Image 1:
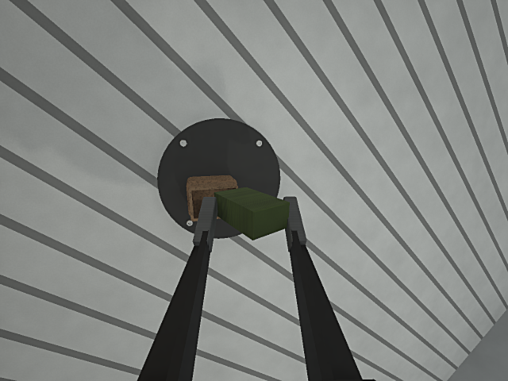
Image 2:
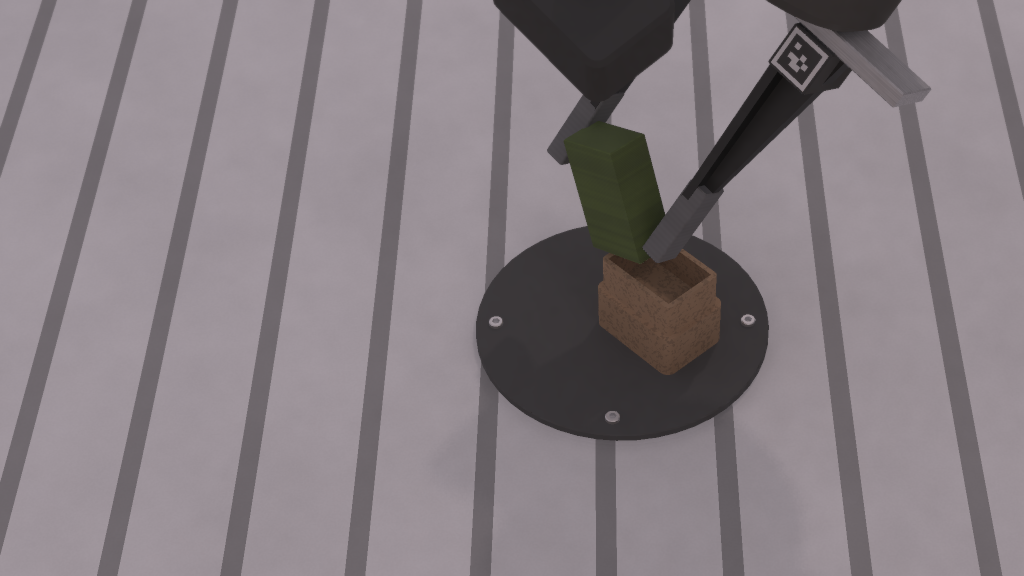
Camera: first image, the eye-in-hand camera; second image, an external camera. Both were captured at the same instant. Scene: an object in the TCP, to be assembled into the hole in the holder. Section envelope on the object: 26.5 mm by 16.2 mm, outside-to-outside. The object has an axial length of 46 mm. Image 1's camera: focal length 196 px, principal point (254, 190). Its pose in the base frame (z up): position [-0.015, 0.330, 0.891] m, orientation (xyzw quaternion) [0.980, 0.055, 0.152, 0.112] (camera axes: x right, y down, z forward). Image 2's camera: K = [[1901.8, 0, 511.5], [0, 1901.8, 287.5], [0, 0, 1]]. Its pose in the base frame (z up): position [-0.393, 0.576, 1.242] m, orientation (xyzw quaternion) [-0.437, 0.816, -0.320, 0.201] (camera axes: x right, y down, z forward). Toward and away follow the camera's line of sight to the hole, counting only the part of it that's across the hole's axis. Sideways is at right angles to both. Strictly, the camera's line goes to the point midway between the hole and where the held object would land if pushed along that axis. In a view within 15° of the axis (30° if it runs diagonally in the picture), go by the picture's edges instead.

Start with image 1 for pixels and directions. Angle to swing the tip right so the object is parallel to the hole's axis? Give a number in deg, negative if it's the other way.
18

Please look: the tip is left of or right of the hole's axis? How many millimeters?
Right, 11.3 mm

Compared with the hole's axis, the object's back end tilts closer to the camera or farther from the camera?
Farther
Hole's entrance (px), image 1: (214, 203)
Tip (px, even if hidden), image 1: (230, 200)
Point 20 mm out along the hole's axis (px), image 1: (218, 212)
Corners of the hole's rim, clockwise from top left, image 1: (191, 190), (235, 187), (236, 214), (193, 218)
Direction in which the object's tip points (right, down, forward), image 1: [-0.60, -0.21, 0.78]
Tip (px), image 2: (632, 245)
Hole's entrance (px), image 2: (659, 266)
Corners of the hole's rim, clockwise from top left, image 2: (608, 258), (650, 230), (711, 274), (668, 303)
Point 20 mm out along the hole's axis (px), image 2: (659, 227)
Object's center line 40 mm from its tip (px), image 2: (606, 150)
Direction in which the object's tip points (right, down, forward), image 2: [0.26, 0.84, 0.48]
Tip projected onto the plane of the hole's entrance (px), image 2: (632, 254)
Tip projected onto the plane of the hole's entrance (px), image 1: (229, 198)
